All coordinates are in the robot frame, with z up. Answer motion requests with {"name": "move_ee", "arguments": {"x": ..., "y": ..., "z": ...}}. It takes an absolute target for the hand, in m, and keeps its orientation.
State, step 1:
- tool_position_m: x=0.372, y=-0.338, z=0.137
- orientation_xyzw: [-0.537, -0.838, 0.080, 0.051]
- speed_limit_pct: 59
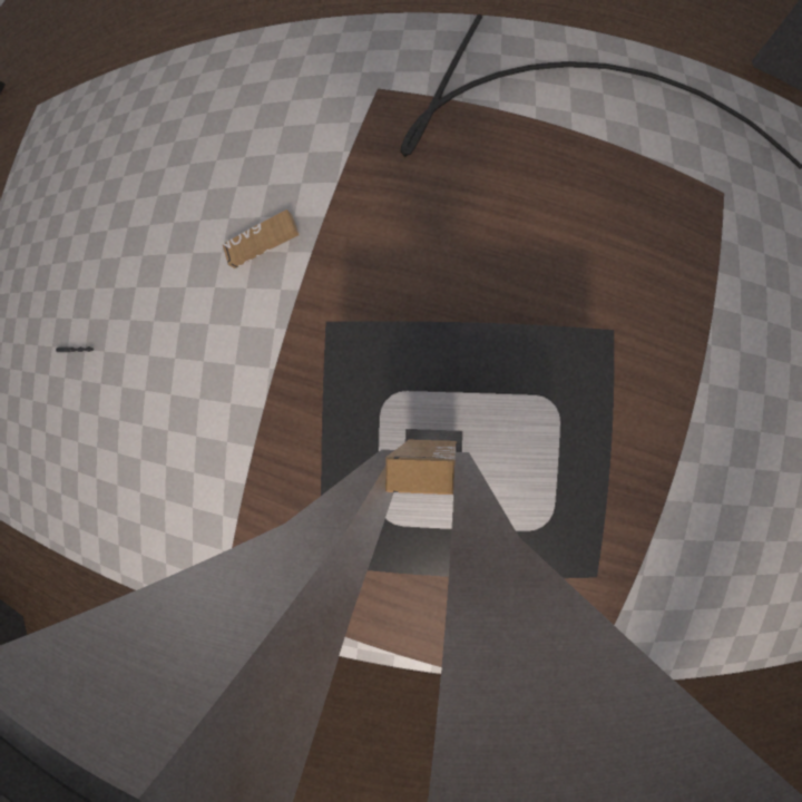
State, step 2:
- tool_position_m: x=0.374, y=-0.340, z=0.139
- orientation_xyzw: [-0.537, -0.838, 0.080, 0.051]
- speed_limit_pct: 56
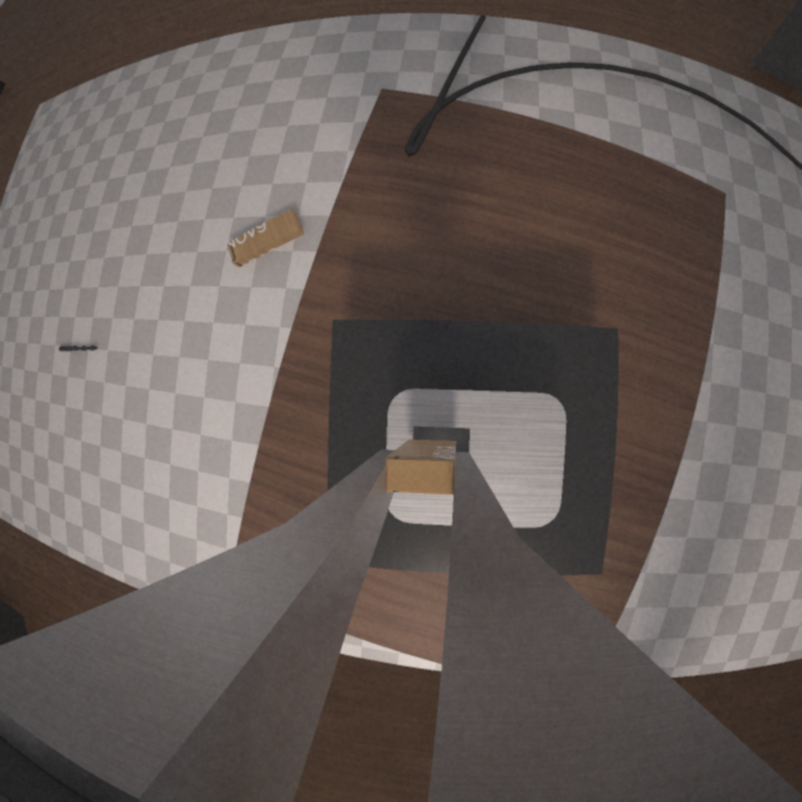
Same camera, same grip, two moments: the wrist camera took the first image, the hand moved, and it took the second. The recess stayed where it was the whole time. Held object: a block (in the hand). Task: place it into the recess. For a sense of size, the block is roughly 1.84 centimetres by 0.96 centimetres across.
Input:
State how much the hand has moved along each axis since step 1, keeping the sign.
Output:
x=0.002, y=-0.002, z=0.002
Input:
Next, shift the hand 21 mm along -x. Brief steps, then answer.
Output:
Now at x=0.374, y=-0.340, z=0.139
Move by x=-0.021, y=0.000, z=0.000
x: 0.374 - 0.021 = 0.353
y: -0.340 + 0.000 = -0.340
z: 0.139 + 0.000 = 0.139
So: {"name": "move_ee", "arguments": {"x": 0.353, "y": -0.340, "z": 0.139}}
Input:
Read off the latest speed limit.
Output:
56%
